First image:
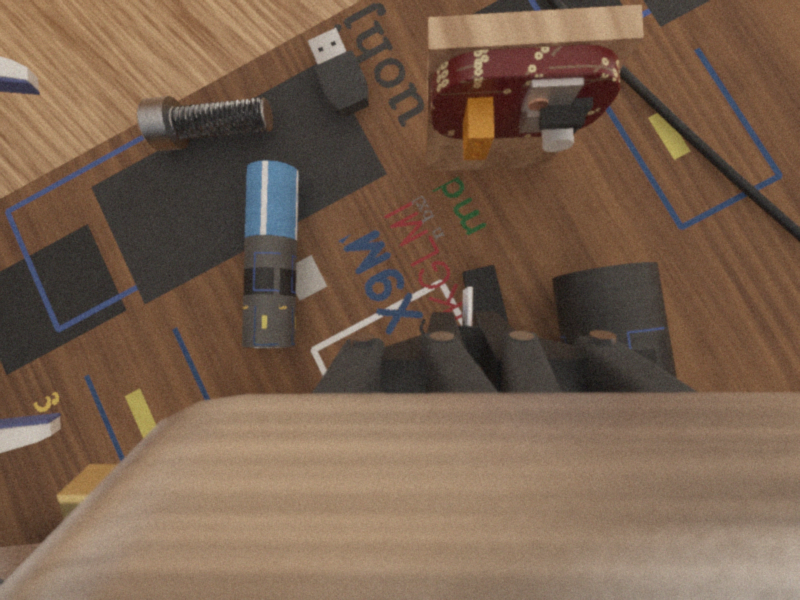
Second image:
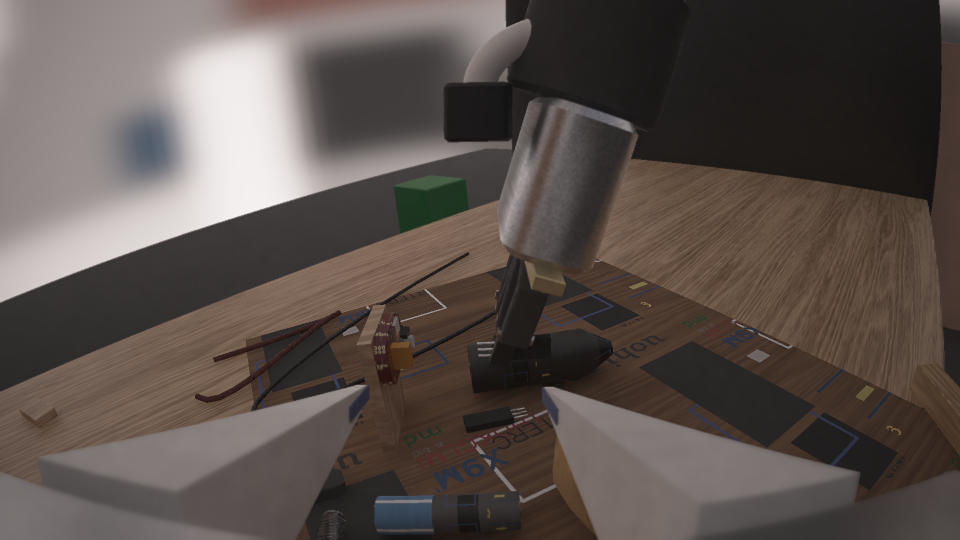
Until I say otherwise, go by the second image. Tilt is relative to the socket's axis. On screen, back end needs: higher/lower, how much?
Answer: Higher, 2°
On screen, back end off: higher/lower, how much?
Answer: Lower, 2°
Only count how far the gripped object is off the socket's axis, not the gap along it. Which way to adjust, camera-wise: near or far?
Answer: Far.
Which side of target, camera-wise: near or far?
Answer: Near.
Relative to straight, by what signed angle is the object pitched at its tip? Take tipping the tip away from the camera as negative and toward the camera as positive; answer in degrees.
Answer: -2°
